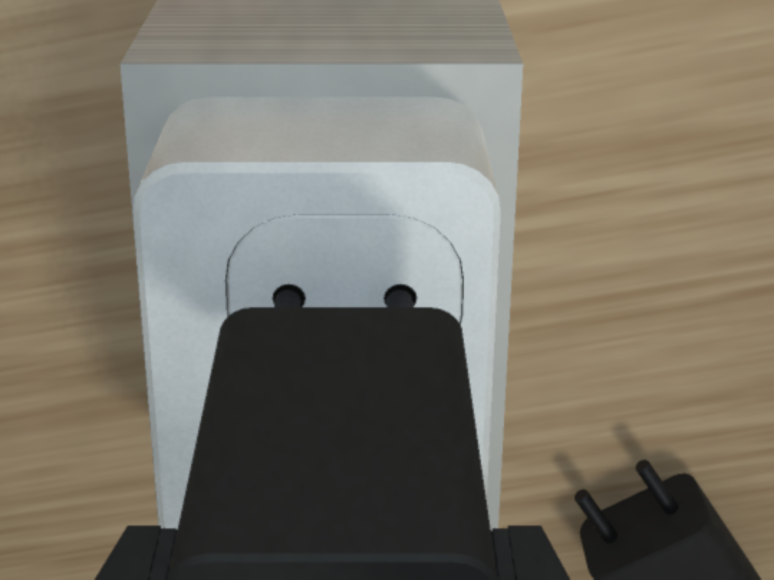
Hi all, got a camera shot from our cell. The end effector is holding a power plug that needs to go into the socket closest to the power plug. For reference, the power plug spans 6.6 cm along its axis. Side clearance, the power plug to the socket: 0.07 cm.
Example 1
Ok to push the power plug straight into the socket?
Yes. It's lined up and straight, so slide it straight in.
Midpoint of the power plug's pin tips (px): (343,299)
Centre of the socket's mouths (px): (344,298)
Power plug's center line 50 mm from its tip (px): (336,526)
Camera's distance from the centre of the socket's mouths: 18.9 cm
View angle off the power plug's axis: 33.9 degrees
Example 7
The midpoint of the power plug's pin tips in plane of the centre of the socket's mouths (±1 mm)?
Yes
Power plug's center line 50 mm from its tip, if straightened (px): (336,526)
